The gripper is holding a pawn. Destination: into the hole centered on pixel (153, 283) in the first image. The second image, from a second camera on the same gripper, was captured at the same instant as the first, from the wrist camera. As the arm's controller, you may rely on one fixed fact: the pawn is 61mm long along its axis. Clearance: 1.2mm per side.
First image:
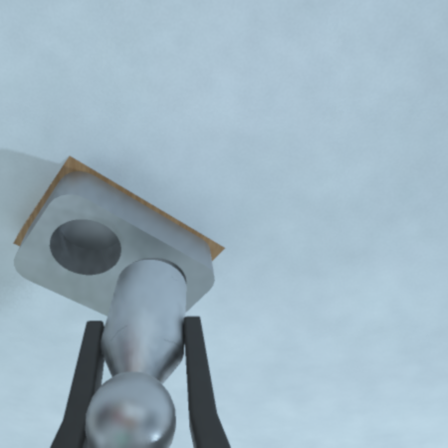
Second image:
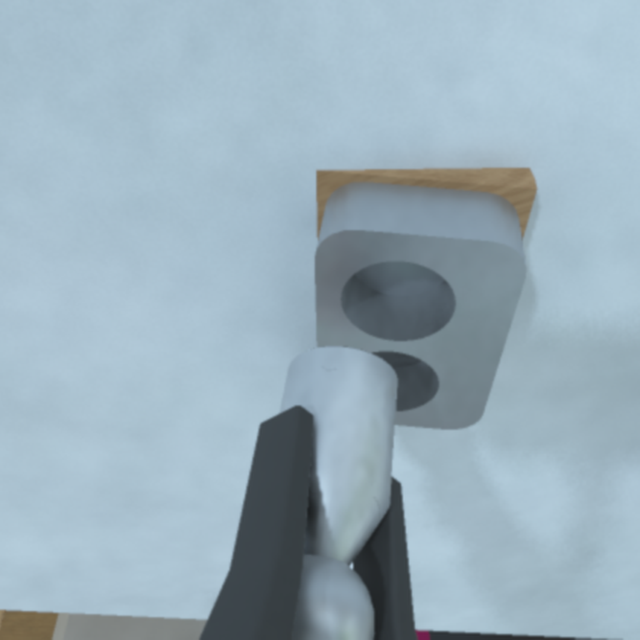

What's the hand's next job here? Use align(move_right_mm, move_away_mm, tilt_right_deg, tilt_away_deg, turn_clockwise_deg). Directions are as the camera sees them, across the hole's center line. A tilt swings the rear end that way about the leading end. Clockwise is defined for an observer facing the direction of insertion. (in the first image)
align(0.6, 13.7, 5, 3, 0)
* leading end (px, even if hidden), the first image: (151, 286)
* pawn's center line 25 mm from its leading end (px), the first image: (143, 342)
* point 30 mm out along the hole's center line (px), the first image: (151, 344)
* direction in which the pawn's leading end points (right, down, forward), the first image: [0.05, -0.49, 0.87]
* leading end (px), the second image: (342, 375)
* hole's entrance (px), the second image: (398, 303)
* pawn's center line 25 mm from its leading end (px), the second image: (328, 484)
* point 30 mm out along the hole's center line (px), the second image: (391, 412)
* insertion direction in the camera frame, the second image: [0.07, -0.69, 0.72]
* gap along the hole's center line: 16.3 mm
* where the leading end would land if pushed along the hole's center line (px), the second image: (350, 322)
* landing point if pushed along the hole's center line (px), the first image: (152, 257)

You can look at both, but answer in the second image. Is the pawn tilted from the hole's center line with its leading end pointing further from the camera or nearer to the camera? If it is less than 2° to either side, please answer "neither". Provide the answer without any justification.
nearer

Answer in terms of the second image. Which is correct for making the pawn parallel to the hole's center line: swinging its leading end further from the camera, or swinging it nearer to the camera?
further
